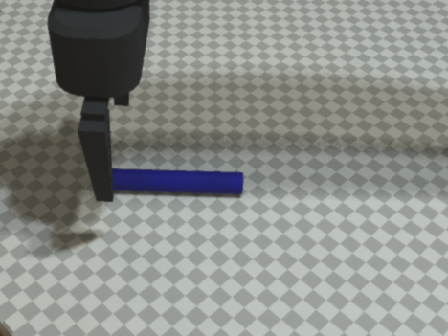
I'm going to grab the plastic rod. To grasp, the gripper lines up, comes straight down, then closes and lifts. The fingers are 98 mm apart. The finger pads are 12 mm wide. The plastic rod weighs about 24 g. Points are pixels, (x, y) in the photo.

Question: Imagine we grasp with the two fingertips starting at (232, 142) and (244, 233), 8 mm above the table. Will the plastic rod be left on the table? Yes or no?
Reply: No
